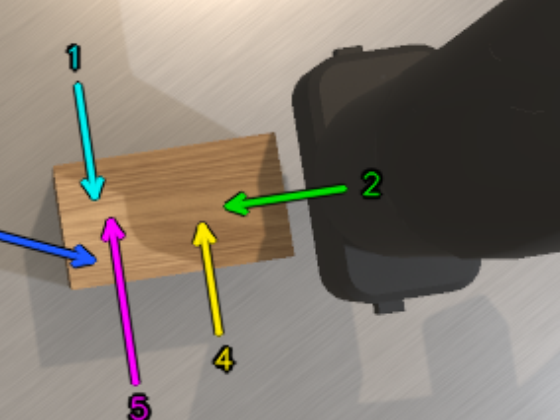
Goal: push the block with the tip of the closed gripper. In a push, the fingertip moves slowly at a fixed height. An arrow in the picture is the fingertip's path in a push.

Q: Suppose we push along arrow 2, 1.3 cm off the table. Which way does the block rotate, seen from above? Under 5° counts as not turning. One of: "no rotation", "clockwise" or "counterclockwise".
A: no rotation
